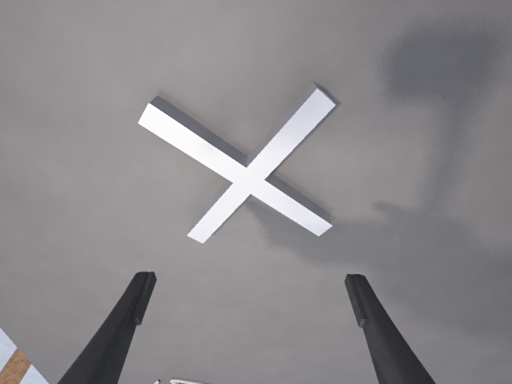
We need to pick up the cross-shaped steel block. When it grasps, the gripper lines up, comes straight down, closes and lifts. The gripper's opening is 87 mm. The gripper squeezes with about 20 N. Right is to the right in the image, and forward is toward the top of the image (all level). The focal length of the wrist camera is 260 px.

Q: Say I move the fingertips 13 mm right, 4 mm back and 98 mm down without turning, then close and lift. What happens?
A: It's held firmly, and lifts cleanly.

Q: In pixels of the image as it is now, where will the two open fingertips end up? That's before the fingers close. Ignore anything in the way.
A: [213, 170] and [326, 172]
